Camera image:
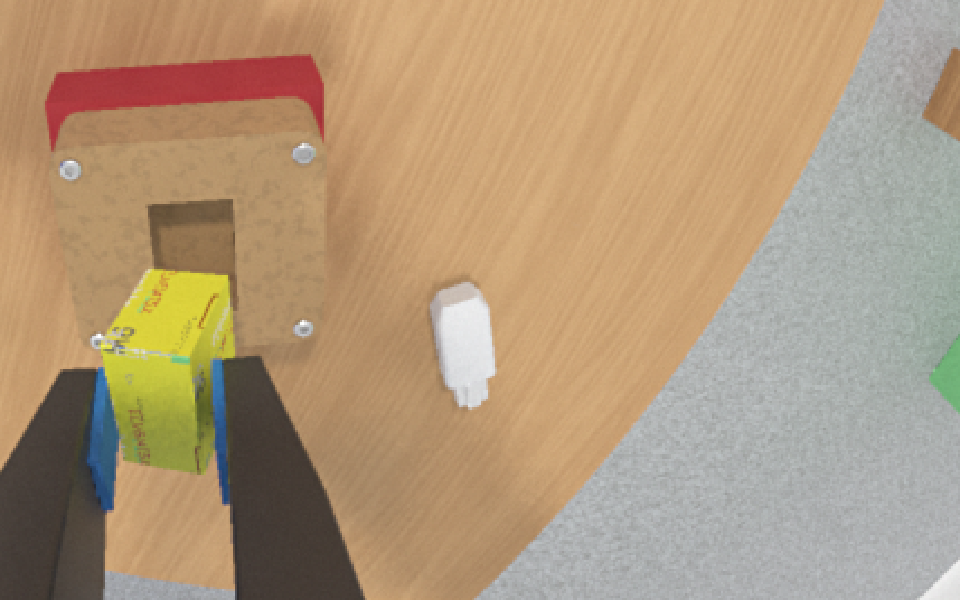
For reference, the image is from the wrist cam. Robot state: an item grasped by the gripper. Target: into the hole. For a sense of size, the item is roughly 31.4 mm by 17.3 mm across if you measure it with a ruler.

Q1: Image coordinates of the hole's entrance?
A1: (194, 260)

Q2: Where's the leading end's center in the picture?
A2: (195, 331)

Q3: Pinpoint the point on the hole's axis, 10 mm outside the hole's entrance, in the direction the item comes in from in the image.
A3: (195, 284)

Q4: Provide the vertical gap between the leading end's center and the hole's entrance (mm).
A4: 32 mm

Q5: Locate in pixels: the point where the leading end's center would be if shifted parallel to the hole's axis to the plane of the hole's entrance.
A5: (193, 249)

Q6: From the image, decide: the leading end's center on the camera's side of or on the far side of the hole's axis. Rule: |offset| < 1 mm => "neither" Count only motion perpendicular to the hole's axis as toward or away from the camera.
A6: Camera's side

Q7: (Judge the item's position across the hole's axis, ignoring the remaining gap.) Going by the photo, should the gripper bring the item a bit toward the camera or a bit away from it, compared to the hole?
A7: A bit away from the camera, 3 mm.

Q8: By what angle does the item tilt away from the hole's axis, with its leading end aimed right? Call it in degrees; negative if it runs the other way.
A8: 17.9

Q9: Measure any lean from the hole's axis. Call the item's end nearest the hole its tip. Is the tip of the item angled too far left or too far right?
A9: Too far right

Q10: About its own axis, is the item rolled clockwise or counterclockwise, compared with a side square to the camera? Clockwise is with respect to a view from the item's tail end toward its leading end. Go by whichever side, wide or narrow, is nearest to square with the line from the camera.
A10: Counterclockwise

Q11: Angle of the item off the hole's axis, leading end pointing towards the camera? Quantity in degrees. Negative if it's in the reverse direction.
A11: -2.1

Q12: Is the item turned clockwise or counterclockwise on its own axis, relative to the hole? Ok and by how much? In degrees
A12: Counterclockwise, 1.7°

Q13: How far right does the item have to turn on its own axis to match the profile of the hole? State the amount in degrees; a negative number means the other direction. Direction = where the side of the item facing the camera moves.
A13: 1.7

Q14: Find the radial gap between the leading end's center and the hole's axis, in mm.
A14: 3 mm
